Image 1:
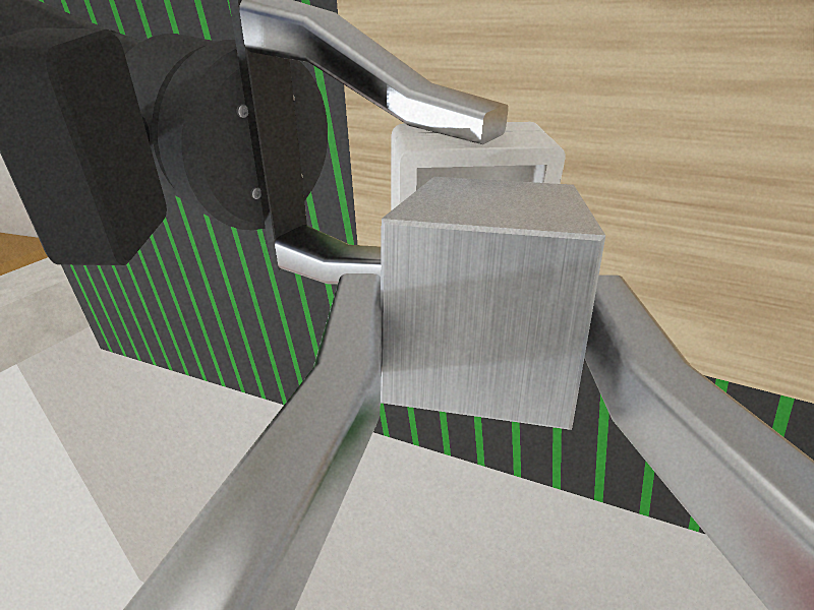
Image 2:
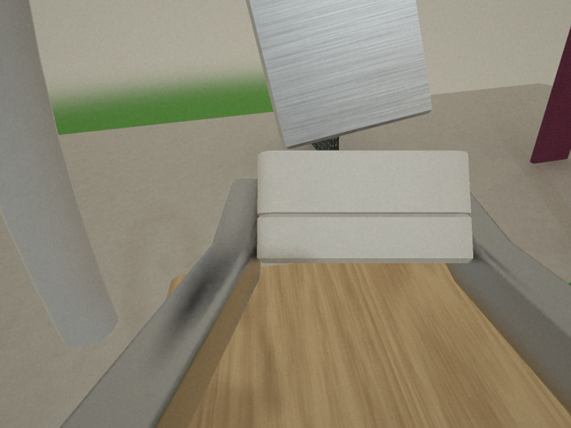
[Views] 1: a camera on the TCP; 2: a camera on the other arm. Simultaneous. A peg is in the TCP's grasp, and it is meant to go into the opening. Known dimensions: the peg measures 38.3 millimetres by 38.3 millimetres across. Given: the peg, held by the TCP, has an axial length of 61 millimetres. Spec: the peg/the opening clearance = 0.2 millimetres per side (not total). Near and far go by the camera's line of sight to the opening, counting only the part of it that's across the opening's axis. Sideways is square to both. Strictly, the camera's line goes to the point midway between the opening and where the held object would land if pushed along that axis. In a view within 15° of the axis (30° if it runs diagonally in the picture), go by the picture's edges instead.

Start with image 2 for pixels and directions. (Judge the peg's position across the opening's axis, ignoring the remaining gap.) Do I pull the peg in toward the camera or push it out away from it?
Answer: Pull it in toward the camera, 2.7 mm.
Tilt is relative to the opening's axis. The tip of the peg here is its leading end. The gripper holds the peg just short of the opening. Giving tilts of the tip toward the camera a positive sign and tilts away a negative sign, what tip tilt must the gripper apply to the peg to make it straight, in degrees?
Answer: +21°
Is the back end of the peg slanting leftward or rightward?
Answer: It slants leftward.
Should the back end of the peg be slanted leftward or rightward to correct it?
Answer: It should be slanted rightward.
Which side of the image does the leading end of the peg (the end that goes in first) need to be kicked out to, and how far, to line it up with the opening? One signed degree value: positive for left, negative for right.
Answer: 11°
